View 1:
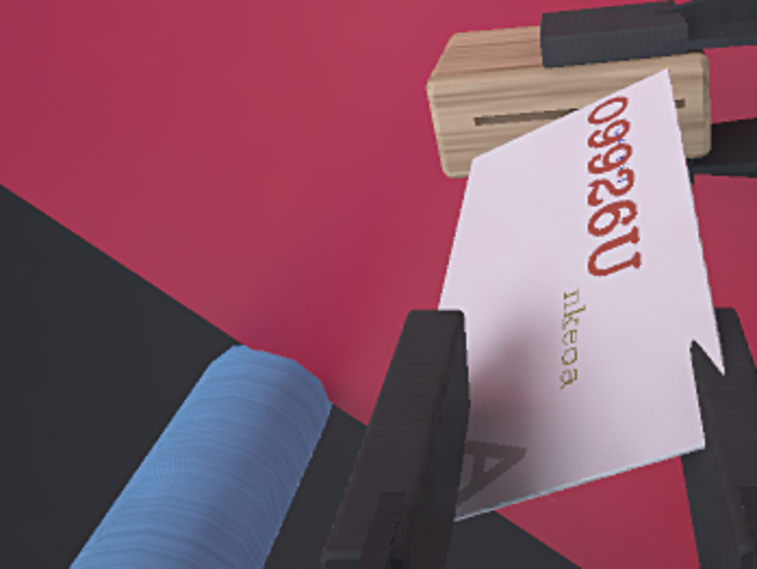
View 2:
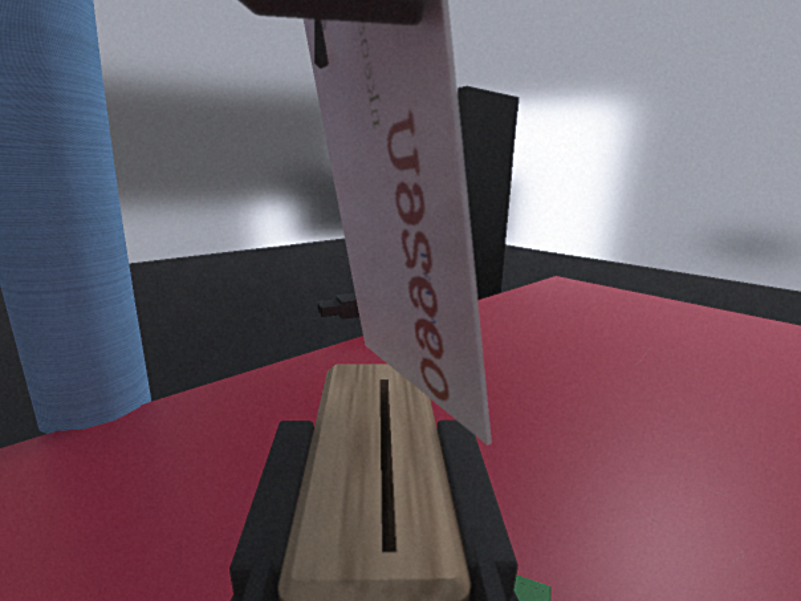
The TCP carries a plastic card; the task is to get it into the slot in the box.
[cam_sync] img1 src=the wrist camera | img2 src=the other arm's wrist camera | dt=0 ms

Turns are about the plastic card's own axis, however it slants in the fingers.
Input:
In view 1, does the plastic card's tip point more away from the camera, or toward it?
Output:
Away
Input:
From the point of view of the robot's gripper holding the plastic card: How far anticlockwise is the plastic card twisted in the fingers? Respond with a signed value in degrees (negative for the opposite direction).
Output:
+30
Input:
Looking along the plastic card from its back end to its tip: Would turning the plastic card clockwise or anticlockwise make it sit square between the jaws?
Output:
Clockwise
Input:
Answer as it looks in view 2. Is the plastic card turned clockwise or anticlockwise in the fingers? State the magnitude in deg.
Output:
Anticlockwise, 30 degrees
